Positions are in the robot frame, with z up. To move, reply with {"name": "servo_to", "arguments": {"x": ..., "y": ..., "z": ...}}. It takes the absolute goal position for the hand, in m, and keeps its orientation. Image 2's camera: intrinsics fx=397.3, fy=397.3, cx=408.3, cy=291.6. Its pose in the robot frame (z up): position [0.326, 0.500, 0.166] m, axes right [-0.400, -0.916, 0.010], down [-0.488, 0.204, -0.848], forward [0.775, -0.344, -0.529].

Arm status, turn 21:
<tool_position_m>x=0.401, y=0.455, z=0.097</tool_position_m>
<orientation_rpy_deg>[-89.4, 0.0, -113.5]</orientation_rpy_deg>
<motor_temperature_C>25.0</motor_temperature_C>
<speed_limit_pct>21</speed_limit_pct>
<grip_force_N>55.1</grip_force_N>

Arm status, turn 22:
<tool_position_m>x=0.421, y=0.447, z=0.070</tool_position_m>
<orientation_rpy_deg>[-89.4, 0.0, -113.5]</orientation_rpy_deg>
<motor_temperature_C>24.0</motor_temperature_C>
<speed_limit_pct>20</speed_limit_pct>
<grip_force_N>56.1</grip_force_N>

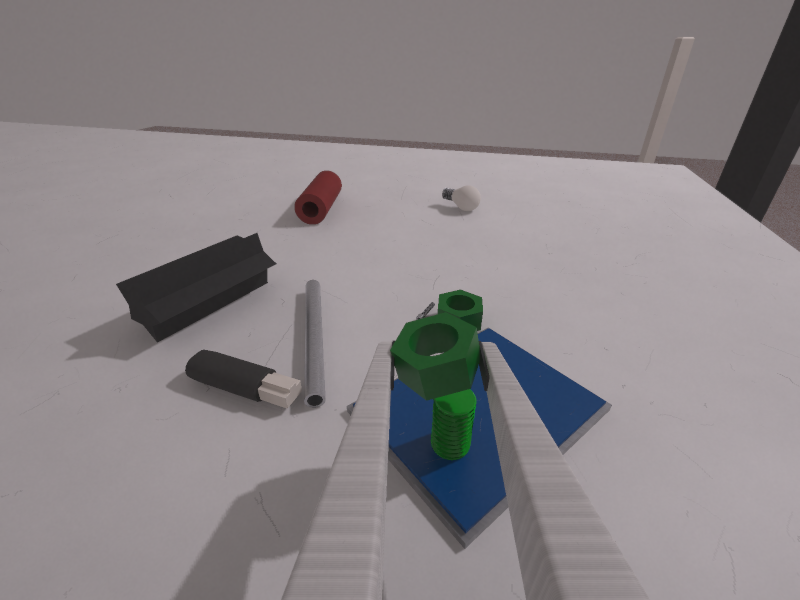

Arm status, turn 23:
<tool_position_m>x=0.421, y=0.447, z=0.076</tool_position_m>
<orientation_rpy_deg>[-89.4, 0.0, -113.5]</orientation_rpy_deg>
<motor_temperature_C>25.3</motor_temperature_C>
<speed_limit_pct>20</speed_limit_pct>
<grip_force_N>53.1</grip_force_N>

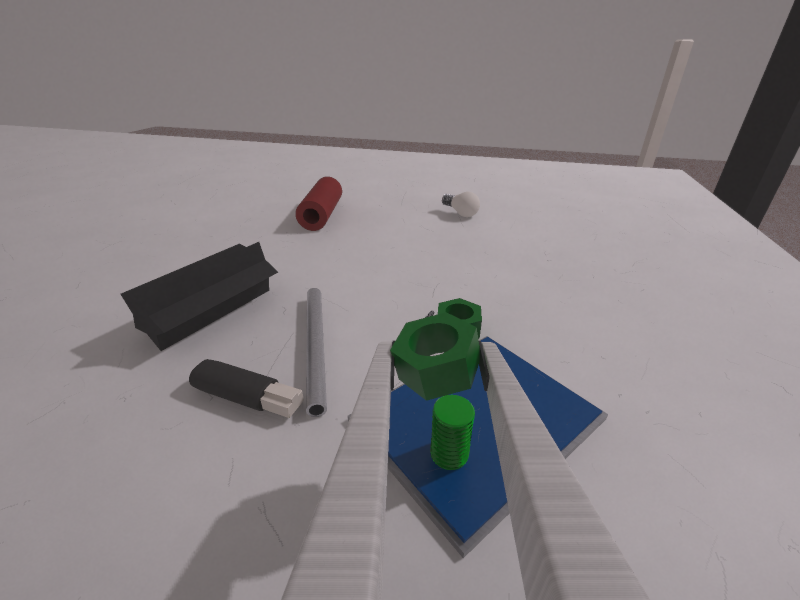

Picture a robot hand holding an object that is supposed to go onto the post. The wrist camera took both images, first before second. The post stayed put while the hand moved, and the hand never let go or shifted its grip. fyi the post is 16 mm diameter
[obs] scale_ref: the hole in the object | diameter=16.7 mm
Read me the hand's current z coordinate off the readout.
0.076 m
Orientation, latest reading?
[-89.4, 0.0, -113.5]
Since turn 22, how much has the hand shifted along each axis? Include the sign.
x=0.000, y=0.000, z=0.006
